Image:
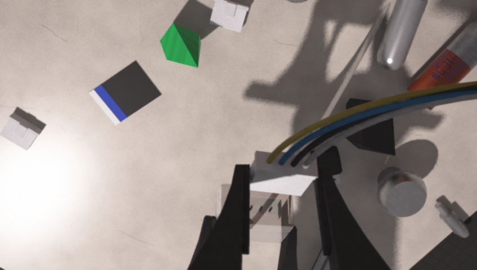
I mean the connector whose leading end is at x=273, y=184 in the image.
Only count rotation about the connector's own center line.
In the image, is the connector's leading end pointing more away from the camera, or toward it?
away
